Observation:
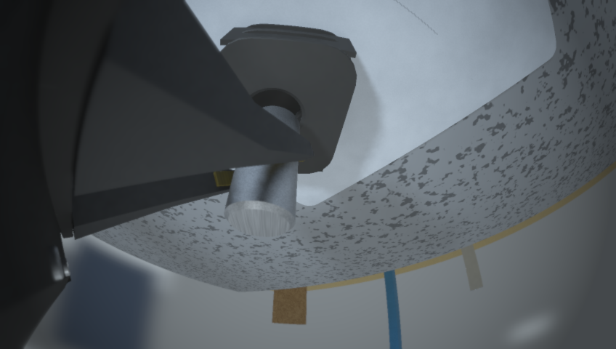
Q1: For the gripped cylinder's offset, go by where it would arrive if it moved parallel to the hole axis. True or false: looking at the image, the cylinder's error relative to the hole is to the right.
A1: True
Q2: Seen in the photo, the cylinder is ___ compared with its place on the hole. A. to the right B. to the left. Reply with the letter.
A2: A
